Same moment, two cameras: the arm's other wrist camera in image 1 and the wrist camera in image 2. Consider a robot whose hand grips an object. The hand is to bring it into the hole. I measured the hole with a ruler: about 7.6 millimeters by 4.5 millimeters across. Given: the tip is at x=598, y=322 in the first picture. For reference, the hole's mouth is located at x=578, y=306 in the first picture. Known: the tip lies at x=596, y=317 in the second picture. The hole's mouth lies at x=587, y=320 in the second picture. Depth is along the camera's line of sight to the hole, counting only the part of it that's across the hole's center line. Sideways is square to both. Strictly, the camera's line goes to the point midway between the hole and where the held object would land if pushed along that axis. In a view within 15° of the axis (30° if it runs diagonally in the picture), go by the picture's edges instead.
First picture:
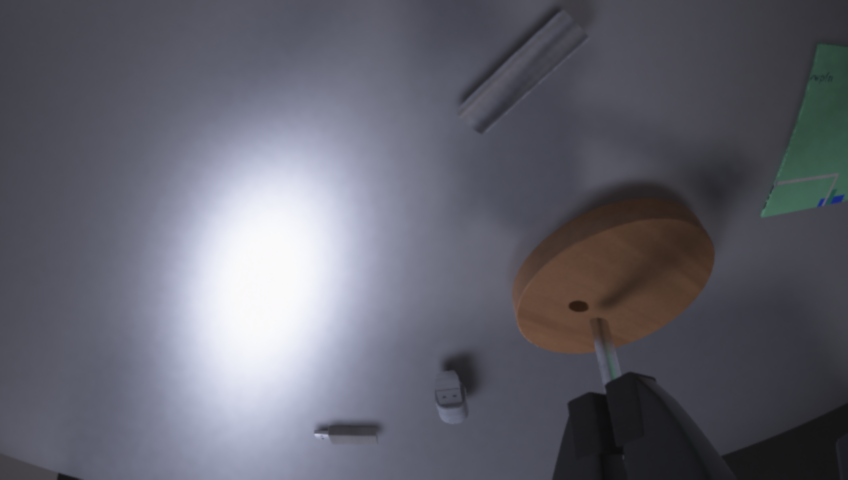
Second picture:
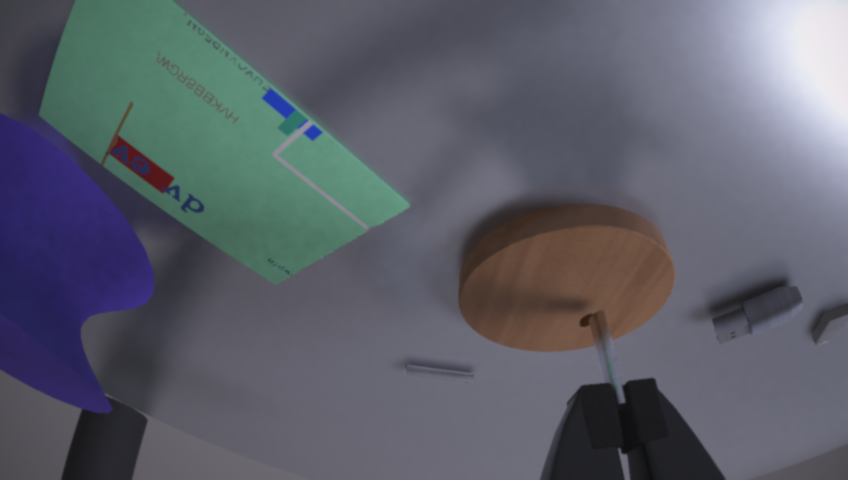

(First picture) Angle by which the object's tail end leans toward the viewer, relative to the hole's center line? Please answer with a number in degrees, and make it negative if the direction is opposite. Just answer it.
-2.3
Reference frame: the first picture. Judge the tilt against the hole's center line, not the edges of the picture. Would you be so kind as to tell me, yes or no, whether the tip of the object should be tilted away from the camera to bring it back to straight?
Yes
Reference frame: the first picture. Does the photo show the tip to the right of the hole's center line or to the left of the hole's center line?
right
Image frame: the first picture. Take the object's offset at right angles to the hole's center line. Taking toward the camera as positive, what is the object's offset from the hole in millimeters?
-6.1 mm
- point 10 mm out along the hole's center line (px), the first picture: x=588, y=337
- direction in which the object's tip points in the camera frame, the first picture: [-0.01, -0.76, 0.64]
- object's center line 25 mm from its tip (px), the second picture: x=616, y=403
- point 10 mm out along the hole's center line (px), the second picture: x=591, y=351
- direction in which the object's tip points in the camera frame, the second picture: [-0.01, -0.76, 0.64]
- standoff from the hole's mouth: 3.3 mm
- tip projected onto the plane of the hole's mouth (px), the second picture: x=595, y=307
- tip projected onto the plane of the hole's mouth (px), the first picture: x=595, y=312
